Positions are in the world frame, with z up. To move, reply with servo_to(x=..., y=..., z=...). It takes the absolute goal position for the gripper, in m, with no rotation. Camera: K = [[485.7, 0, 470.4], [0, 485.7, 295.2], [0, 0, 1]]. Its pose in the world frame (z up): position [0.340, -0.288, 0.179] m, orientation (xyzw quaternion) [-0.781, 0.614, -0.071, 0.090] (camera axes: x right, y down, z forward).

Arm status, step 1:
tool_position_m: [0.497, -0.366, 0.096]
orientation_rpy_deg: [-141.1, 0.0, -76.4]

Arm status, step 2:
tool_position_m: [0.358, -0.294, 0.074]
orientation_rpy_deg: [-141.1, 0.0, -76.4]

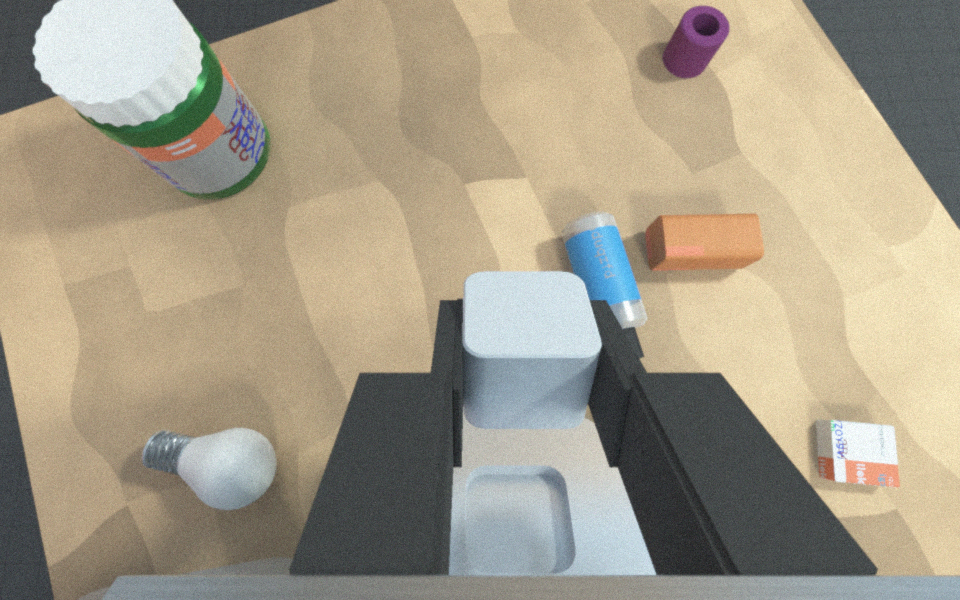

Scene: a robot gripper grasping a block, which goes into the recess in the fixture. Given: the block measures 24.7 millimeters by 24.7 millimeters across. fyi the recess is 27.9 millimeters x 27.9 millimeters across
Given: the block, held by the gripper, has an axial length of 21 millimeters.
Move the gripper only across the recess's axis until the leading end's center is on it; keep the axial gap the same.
servo_to(x=0.349, y=-0.298, z=0.080)

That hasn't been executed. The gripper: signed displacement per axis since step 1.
[-0.139, 0.072, -0.022]

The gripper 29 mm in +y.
servo_to(x=0.358, y=-0.265, z=0.074)
